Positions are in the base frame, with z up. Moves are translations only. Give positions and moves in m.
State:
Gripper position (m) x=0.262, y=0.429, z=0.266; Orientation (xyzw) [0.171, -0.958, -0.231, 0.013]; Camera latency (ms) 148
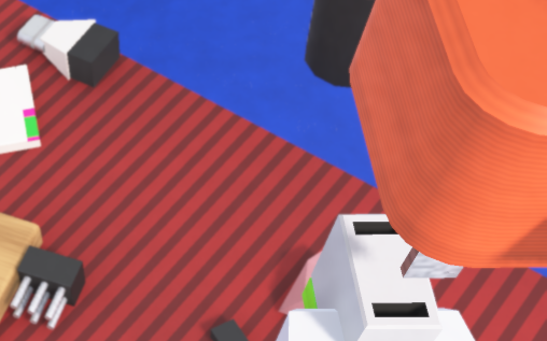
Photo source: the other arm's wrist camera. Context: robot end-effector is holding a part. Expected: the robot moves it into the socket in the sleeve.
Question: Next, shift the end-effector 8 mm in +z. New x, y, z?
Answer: x=0.262, y=0.429, z=0.274
